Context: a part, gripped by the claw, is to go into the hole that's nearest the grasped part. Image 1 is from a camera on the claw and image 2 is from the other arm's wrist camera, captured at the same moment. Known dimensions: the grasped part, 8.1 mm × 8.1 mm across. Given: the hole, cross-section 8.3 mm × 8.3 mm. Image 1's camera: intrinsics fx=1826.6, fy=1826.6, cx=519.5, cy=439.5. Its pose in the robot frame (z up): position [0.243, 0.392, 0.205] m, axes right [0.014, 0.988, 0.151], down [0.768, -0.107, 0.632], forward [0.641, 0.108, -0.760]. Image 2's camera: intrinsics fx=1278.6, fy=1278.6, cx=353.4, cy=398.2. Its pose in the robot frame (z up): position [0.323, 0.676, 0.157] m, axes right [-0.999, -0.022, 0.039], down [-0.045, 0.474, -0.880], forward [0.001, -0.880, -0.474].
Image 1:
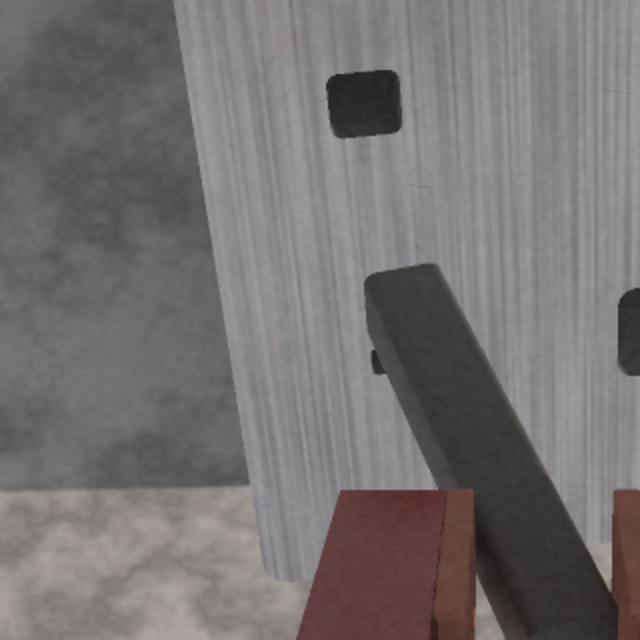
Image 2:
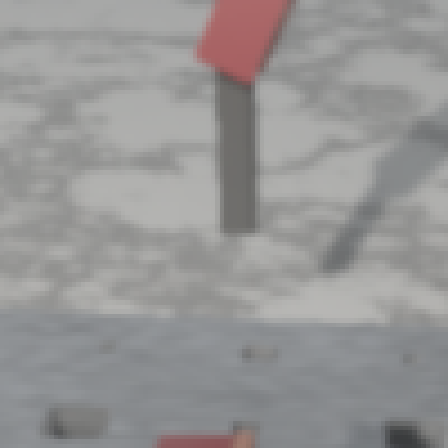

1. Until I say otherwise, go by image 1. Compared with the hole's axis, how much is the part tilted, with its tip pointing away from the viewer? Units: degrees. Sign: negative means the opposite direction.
-1
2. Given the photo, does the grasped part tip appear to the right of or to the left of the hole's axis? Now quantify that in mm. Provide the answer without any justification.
Right, 0.4 mm
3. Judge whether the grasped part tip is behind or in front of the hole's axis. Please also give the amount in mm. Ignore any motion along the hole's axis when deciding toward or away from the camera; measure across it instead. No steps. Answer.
Behind, 4.7 mm
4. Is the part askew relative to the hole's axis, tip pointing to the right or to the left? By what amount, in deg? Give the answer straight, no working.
Left, 10 deg
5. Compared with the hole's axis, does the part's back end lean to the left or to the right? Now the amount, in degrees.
Right, 10 deg
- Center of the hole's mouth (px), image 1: (364, 104)
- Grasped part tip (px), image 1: (403, 300)
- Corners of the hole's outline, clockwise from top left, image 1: (324, 75), (398, 68), (403, 132), (331, 139)
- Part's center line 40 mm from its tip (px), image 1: (528, 557)
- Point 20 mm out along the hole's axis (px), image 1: (381, 197)
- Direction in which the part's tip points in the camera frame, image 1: [-0.31, -0.61, 0.73]
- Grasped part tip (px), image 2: (239, 226)
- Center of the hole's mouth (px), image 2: (259, 353)
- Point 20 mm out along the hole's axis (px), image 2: (259, 276)
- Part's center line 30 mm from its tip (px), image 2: (236, 103)
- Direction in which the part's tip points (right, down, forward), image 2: [-0.03, 0.79, 0.61]
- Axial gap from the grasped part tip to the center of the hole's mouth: 32.4 mm
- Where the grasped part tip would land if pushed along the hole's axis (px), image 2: (239, 353)
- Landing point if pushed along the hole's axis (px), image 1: (374, 139)
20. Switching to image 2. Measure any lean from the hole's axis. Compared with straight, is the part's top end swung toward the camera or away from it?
The top end is swung toward the camera.
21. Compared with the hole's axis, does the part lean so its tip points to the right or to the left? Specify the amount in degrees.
Right, 1 deg
